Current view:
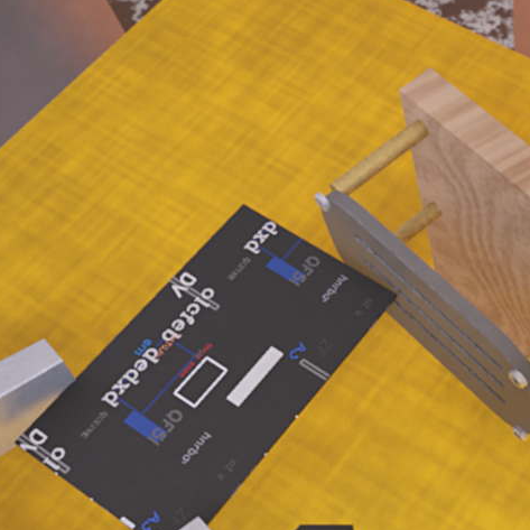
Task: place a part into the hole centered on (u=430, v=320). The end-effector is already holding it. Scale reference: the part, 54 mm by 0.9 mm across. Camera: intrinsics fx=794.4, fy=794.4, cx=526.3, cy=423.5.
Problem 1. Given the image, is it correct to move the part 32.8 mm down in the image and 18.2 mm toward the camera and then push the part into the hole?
Not yet. Swing the part's back end 10 degrees up in the image and 6 degrees away from the camera, pivoting on its tip. Then make that move, and slide it straight in.

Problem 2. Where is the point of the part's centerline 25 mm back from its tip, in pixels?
(259, 315)

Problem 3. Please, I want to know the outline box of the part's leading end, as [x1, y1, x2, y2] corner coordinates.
[247, 205, 393, 293]

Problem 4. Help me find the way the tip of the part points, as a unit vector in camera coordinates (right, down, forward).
[0.55, -0.77, 0.31]

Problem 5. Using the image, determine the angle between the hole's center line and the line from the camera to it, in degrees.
75

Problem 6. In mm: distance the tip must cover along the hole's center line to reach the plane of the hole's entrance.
6.9 mm

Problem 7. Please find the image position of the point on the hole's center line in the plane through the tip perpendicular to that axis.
(410, 336)
